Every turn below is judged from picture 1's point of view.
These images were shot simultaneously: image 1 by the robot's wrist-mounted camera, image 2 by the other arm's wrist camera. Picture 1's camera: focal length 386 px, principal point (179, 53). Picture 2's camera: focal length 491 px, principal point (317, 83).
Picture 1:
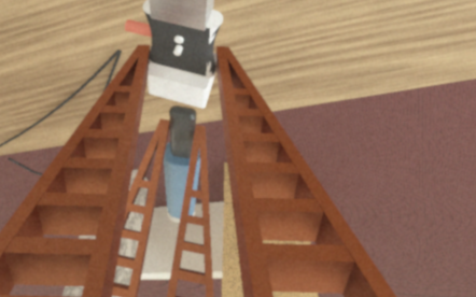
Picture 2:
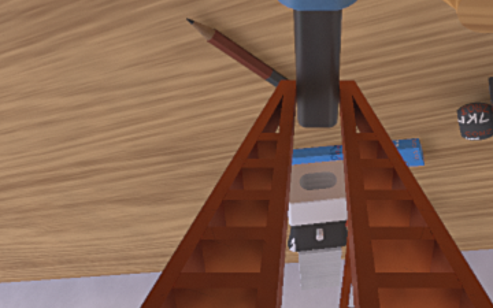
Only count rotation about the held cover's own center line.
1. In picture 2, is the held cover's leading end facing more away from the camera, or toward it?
Toward
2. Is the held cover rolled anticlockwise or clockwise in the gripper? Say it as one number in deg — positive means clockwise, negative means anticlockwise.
16
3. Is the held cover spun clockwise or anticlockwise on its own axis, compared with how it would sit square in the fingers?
Clockwise
